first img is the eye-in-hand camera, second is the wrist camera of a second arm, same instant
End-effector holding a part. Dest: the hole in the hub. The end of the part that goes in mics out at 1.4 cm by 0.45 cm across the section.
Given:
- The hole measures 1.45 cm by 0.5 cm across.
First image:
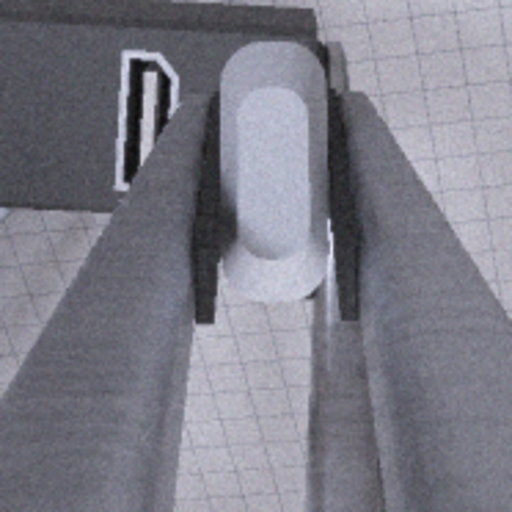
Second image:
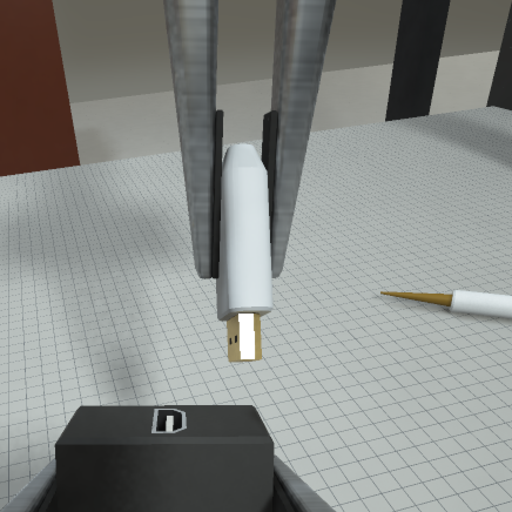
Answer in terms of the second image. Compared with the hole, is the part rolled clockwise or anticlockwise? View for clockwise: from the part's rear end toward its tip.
Anticlockwise

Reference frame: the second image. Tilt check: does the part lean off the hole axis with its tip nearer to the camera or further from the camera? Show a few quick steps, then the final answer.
If it were straight, the part would be seen about 79° from end-on
It's seen about 91° from end-on
Its rear end leans 91 - 79 = 12° further from the camera, so its tip points nearer to the camera
=> Nearer

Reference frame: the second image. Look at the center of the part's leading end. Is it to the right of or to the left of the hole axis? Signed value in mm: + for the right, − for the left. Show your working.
Tip at (245, 361), hole at (169, 420)
Gap along the axis ≈ 12.1 mm
Pushed straight in, it lands at (244, 419)
Its miss has a component of 74.6 px to the right
Scale that way ≈ 4.92 px/mm
Offset = 74.6 / 4.92 = 15.2 mm
=> +15.2

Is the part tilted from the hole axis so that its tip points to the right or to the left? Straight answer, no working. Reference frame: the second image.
Right

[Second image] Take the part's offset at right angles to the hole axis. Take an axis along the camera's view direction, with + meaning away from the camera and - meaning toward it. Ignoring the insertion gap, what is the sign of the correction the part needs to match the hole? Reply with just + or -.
-

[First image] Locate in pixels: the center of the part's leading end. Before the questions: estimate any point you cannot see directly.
(278, 155)

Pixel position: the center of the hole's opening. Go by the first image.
(147, 121)

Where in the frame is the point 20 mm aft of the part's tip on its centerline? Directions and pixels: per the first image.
(276, 162)

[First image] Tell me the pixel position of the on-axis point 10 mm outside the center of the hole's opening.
(138, 143)

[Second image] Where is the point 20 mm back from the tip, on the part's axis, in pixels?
(241, 261)

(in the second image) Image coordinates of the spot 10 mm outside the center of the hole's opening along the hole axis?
(169, 372)

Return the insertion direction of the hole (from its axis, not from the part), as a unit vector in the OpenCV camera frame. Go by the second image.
[0.00, 0.98, 0.18]

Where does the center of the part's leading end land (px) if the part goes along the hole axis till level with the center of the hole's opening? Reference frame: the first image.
(277, 127)
